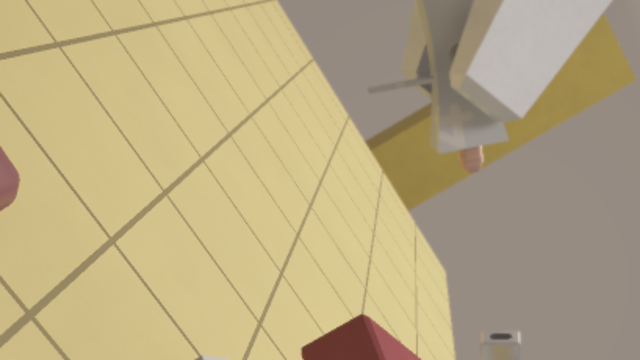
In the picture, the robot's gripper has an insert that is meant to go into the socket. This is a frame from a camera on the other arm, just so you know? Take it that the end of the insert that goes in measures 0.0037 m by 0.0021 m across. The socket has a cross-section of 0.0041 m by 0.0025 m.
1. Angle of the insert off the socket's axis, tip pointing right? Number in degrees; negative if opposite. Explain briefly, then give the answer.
Tip at (473, 171)
20 mm back along its center line: (455, 42)
If it were straight, that would be at (470, 41)
The difference has a component of 15.2 px left
At about 6.66 px/mm, that's 15.2 / 6.66 = 2.3 mm
Its rear end leans asin(2.3 / 20) = 7° that way, so its tip points right
So: 7

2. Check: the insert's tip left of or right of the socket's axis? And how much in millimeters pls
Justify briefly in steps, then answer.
Tip at (473, 171), socket at (500, 336)
Gap along the axis ≈ 29.1 mm
Pushed straight in, it lands at (475, 336)
Its miss has a component of 24.8 px left
Scale that way ≈ 5.84 px/mm
Offset = 24.8 / 5.84 = 4.2 mm
So: 4.2 mm left

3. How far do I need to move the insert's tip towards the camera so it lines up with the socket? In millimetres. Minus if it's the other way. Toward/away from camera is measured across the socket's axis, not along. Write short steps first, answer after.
Tip at (473, 171), socket at (500, 336)
Gap along the axis ≈ 29.1 mm
Pushed straight in, it lands at (475, 336)
Its miss has a component of 0.3 px towards the camera
Scale that way ≈ 2.54 px/mm
Offset = 0.3 / 2.54 = 0.1 mm
So: -0.1

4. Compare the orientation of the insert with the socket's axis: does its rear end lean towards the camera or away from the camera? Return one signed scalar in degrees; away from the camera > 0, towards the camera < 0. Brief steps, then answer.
If it were straight, the insert would be seen about 75° from end-on
It's seen about 75° from end-on
Its rear end leans 75 - 75 = 0°
So: 0

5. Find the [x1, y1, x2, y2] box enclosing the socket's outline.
[488, 333, 512, 339]

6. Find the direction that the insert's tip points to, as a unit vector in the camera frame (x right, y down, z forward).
[0.12, 0.92, 0.38]

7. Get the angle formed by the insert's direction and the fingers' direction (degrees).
42

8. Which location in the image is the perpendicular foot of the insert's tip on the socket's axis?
(499, 171)
